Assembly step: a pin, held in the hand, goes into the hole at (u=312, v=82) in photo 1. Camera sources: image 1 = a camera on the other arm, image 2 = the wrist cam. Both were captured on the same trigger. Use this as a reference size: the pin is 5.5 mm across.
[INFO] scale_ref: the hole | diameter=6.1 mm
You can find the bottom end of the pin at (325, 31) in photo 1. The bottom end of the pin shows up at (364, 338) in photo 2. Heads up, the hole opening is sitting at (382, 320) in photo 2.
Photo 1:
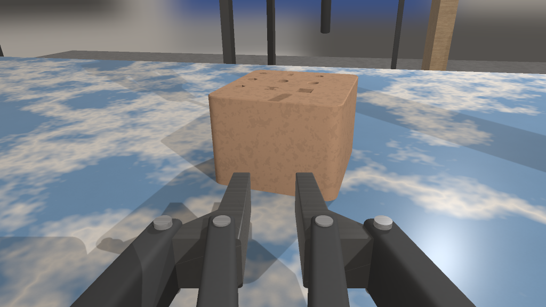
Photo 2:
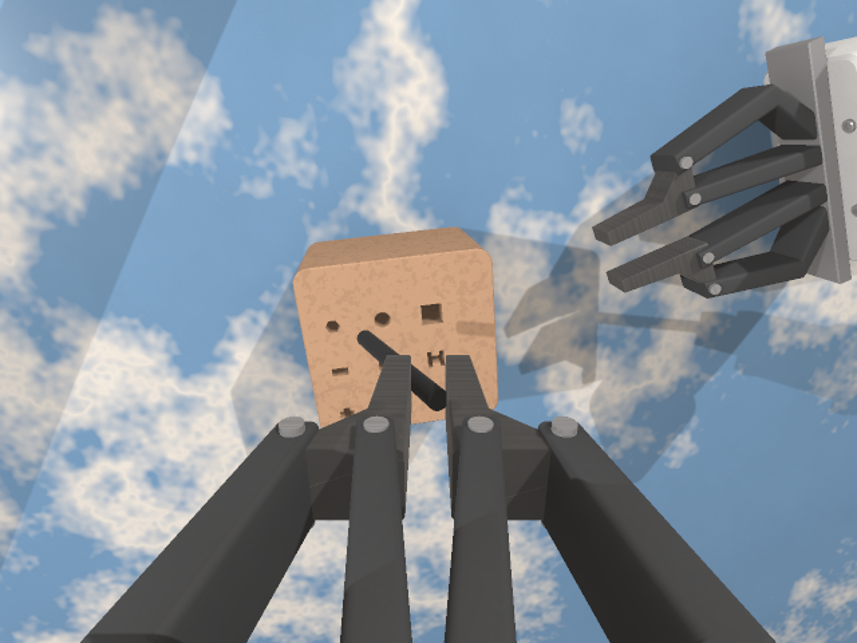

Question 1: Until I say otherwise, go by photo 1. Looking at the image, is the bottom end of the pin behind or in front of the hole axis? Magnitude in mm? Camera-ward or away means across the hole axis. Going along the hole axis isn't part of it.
5.4 mm behind

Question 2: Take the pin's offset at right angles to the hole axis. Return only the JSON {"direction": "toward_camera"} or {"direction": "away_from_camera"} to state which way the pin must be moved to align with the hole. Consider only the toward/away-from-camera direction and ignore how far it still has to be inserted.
{"direction": "toward_camera"}

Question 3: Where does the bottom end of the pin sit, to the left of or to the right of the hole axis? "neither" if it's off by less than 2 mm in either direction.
right

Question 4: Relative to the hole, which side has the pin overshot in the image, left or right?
Right

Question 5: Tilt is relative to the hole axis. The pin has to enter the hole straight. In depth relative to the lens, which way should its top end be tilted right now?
Away from the lens

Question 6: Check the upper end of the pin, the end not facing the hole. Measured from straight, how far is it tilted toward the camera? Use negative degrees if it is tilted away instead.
18°
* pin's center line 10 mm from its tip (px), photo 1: (325, 13)
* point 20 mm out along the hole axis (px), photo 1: (314, 47)
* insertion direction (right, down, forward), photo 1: [0.01, 0.91, 0.41]
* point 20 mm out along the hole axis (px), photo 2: (385, 339)
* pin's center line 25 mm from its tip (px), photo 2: (392, 361)
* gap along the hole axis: 28.2 mm
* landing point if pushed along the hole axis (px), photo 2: (364, 310)
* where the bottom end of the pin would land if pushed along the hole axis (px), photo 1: (323, 80)

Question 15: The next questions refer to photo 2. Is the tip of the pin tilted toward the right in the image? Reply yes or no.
no

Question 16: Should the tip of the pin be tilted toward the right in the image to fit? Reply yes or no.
yes
